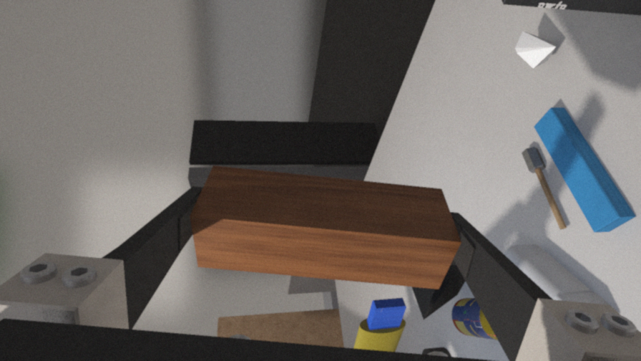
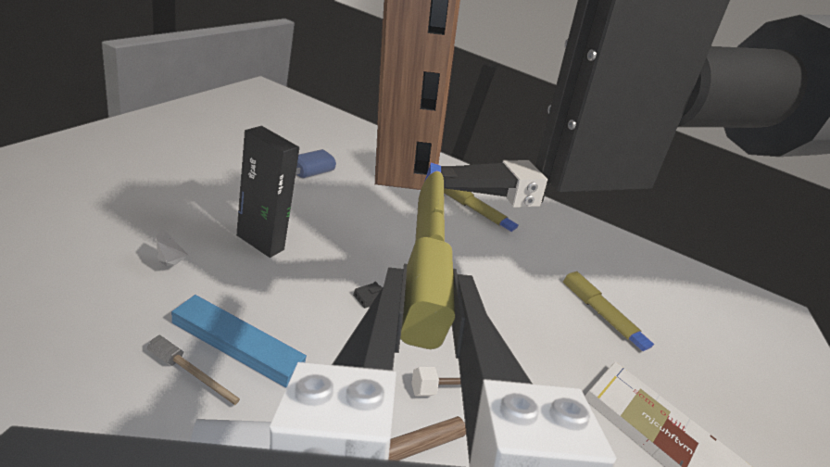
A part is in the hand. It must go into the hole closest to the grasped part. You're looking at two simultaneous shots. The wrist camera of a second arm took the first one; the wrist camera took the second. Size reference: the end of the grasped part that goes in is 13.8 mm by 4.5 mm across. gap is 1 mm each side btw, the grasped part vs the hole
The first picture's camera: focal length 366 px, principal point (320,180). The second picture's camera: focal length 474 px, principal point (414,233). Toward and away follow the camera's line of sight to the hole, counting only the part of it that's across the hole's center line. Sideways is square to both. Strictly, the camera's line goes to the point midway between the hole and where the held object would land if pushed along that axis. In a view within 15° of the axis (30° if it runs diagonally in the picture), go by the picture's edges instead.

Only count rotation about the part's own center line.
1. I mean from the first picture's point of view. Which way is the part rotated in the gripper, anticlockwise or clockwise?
anticlockwise
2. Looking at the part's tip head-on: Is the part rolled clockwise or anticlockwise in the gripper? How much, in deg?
anticlockwise, 11 degrees
